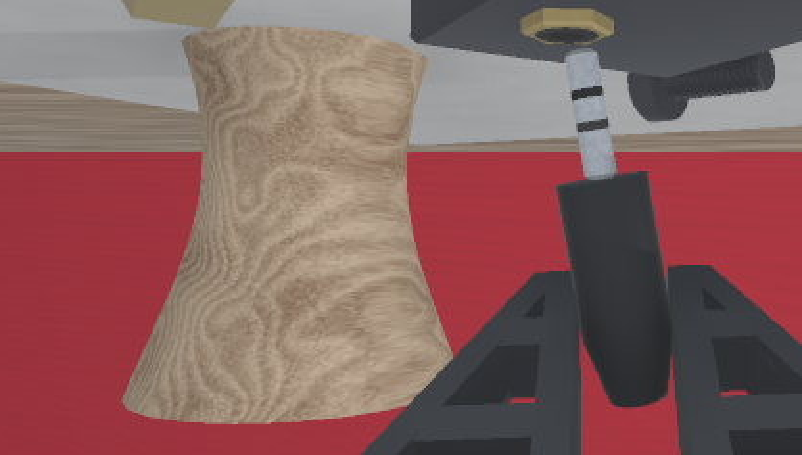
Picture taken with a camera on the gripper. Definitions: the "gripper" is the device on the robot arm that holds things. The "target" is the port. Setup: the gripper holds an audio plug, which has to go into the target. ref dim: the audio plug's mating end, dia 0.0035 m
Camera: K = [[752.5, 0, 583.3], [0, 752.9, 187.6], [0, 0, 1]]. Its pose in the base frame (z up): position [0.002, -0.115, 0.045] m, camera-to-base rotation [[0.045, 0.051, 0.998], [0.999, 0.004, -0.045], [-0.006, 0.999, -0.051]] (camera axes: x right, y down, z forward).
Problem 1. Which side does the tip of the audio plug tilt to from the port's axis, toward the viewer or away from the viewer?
toward
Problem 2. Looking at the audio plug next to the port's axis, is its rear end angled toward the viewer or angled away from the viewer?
away
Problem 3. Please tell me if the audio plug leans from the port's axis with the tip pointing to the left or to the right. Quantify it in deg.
left, 10.1 degrees
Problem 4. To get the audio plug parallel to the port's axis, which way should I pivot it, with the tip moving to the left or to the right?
right
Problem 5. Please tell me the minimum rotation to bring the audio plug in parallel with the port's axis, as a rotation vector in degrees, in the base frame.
[10, -7, 0]
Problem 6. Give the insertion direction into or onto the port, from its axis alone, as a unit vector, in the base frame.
[0.00, 0.00, -1.00]
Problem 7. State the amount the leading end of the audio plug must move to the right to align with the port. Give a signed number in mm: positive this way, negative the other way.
-1.4
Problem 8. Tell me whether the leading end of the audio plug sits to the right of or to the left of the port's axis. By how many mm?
right, 1.4 mm
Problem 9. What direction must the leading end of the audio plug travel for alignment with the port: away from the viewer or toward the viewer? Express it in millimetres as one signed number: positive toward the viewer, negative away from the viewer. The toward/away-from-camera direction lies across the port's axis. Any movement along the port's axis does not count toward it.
1.4
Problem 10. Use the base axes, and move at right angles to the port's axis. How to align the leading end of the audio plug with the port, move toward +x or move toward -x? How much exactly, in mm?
-x, 1.4 mm
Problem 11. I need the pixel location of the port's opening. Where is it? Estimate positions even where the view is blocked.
[567, 35]
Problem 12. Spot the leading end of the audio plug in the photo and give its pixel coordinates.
[579, 50]
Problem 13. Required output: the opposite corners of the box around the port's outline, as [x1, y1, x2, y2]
[548, 30, 585, 40]
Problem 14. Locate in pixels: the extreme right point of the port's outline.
[585, 35]
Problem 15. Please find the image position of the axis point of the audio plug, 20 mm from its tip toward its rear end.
[610, 233]
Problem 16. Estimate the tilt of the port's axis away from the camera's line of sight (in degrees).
75.7 degrees
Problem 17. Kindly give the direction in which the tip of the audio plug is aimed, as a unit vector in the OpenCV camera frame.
[-0.17, -0.98, -0.06]
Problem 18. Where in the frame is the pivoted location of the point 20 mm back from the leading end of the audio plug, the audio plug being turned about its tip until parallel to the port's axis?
[578, 237]
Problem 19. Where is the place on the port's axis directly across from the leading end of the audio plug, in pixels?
[567, 47]
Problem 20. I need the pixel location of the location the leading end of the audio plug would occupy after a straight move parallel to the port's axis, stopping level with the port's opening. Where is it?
[579, 38]
